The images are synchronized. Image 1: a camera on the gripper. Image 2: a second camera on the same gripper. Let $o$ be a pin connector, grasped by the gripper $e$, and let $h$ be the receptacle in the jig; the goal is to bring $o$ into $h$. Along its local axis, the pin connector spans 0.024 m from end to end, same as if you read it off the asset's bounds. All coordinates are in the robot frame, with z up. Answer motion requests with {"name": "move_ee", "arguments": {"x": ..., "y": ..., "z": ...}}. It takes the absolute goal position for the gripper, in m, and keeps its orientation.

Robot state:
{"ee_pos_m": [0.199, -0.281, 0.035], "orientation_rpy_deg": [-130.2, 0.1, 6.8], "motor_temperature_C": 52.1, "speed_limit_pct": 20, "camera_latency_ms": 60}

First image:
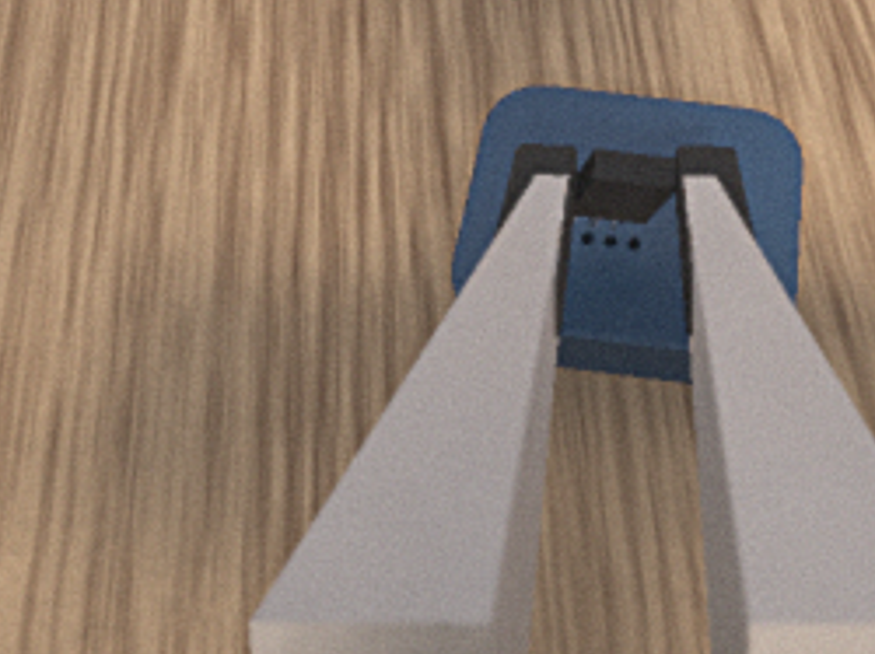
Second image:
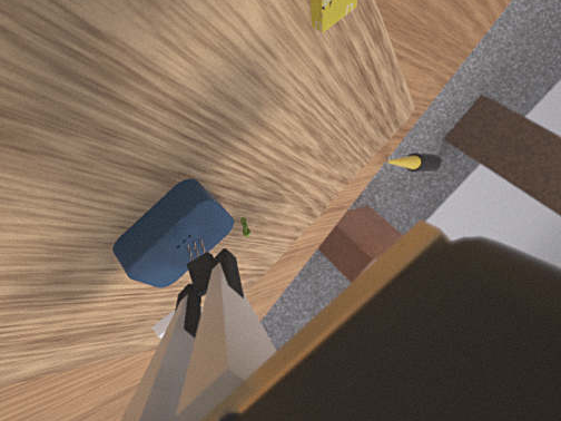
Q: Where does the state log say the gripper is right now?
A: [0.199, -0.281, 0.035]

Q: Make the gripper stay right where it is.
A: {"name": "move_ee", "arguments": {"x": 0.199, "y": -0.281, "z": 0.035}}
